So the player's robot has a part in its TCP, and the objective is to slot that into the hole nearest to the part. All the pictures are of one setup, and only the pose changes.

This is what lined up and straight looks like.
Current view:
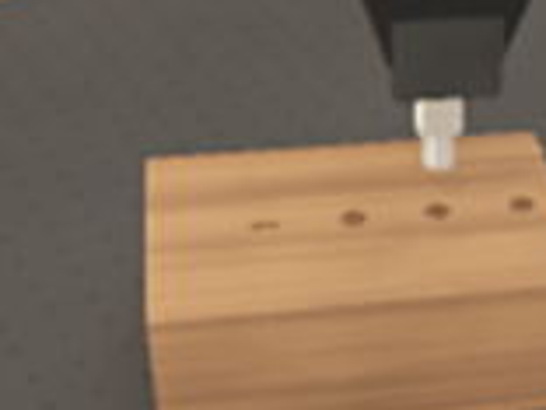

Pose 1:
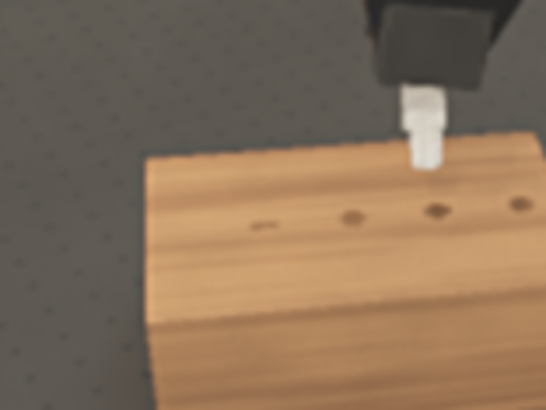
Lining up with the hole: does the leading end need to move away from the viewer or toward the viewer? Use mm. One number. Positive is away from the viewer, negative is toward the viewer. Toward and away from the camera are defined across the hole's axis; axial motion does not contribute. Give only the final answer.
+1.7
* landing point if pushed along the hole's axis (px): (427, 215)
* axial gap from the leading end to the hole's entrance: 12.1 mm
